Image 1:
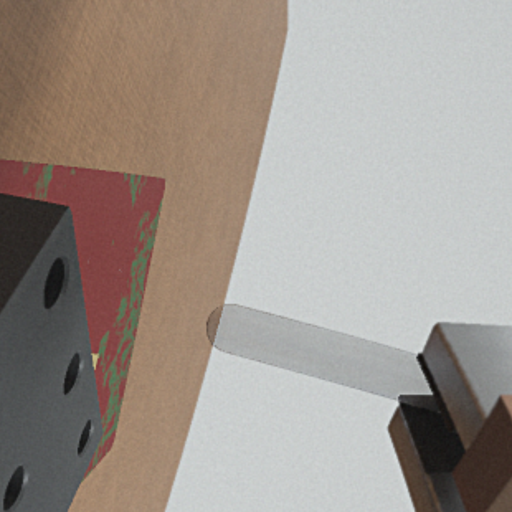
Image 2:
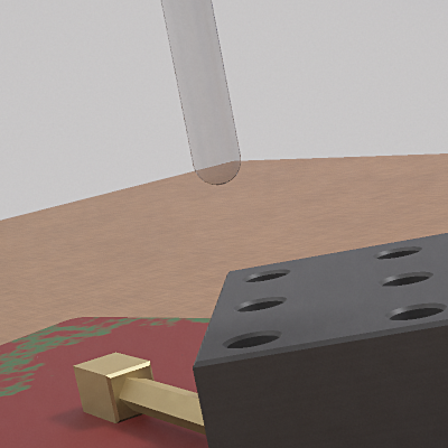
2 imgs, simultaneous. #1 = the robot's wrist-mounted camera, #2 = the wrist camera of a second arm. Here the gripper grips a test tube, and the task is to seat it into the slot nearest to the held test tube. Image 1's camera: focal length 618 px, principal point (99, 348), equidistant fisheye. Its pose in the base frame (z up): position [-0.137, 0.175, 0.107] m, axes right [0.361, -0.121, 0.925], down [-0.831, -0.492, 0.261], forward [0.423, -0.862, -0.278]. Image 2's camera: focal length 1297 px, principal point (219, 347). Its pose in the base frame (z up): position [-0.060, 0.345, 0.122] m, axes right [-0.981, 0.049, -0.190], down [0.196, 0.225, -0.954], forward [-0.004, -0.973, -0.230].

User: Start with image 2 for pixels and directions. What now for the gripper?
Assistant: It's lined up and straight, so guide it straight in.
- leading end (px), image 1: (207, 322)
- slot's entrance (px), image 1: (56, 284)
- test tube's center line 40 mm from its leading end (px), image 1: (387, 371)
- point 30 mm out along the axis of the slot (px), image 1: (183, 316)
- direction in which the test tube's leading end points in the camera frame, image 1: [-0.92, -0.26, 0.28]
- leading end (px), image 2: (221, 184)
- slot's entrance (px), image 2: (252, 339)
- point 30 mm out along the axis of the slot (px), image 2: (227, 208)
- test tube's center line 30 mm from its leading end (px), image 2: (194, 45)
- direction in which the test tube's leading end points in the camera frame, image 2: [0.19, 0.95, 0.23]
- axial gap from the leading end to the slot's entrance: 35.4 mm
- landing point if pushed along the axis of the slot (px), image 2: (251, 339)
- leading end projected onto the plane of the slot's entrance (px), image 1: (57, 283)
